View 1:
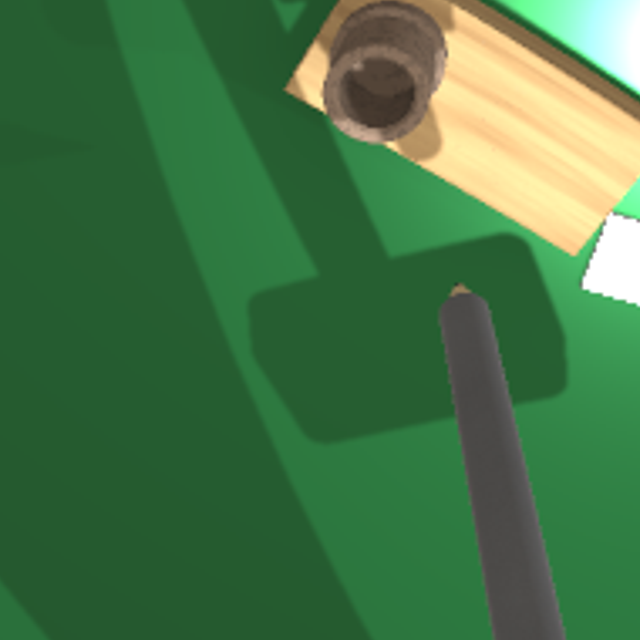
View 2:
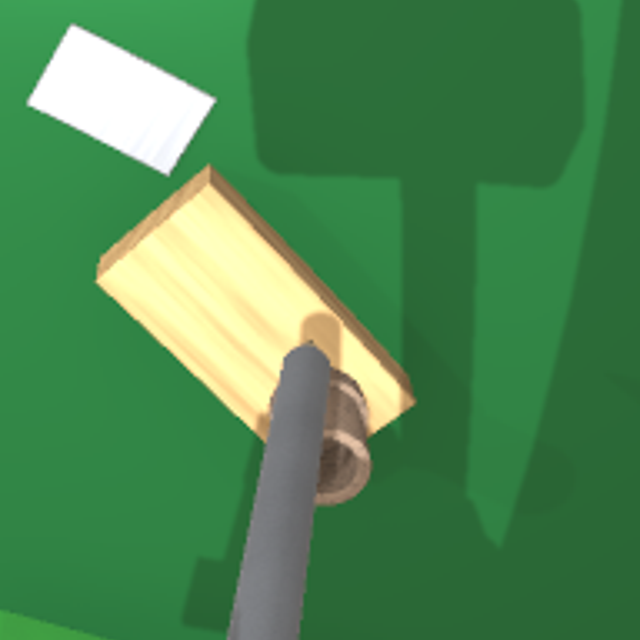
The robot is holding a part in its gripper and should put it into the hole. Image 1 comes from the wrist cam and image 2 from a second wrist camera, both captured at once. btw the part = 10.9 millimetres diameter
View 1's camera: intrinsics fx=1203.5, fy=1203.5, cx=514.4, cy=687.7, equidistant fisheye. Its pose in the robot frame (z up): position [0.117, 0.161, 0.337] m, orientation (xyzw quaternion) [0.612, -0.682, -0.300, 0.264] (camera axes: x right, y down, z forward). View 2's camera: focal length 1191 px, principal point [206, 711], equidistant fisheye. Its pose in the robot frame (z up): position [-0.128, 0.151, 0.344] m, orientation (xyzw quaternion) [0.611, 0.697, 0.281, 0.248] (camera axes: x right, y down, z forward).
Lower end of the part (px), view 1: [458, 284]
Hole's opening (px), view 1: [375, 95]
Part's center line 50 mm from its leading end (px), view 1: [482, 404]
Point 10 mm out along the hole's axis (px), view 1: [370, 110]
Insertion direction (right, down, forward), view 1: [0.01, -0.73, 0.68]
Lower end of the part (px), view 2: [310, 341]
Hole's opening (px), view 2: [326, 469]
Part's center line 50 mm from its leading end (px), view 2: [294, 444]
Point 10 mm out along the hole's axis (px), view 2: [329, 490]
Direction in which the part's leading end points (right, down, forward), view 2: [0.14, -0.66, 0.74]
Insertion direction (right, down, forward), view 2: [0.00, -0.69, 0.72]
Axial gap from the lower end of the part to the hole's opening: 14 mm
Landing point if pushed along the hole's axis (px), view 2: [306, 316]
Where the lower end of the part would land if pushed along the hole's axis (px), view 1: [460, 256]
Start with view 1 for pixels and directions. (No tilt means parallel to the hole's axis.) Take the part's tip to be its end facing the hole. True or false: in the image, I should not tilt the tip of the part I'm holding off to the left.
True
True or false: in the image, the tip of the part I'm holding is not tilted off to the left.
False
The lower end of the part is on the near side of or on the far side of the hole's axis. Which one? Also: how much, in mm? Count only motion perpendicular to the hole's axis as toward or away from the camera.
Far side, 37 mm
